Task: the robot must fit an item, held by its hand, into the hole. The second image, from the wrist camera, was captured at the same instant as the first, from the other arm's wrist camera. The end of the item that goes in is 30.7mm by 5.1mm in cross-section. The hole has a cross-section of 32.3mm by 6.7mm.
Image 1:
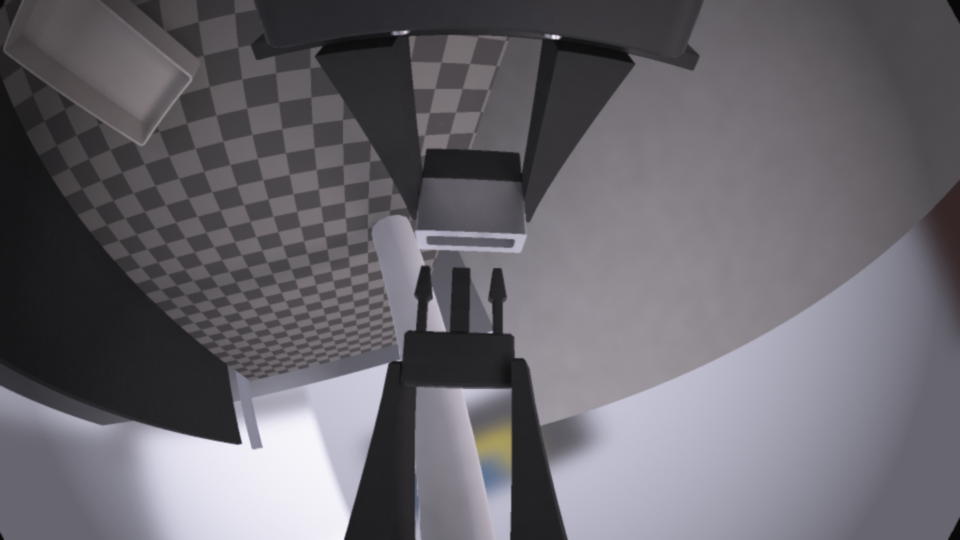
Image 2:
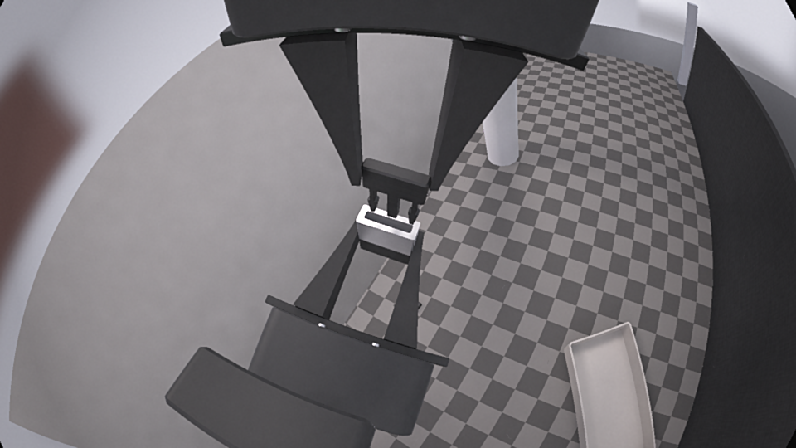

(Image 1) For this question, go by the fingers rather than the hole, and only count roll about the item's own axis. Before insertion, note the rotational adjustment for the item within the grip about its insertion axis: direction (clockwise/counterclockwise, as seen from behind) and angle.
Counterclockwise, 16°
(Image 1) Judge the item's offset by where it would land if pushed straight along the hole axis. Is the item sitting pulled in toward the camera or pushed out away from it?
Pulled in toward the camera, 1.1 mm.
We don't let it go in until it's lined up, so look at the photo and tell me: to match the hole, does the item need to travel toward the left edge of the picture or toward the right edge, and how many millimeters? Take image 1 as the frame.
Toward the right edge, 2.9 mm
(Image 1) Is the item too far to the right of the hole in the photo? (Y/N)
N
